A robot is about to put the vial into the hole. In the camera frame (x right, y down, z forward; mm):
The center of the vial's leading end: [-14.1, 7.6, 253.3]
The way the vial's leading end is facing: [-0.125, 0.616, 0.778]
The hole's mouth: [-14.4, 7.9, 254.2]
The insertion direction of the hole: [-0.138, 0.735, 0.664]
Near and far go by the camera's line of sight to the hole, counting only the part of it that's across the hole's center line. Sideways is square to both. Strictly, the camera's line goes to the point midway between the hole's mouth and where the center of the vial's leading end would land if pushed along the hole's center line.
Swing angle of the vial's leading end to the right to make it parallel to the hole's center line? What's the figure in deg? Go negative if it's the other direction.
-0.1

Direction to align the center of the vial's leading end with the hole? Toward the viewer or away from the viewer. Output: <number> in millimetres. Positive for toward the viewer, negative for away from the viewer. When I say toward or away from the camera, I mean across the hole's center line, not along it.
-0.4

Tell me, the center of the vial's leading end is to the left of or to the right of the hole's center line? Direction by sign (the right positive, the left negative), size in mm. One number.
0.2

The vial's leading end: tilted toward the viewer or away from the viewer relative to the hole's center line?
away
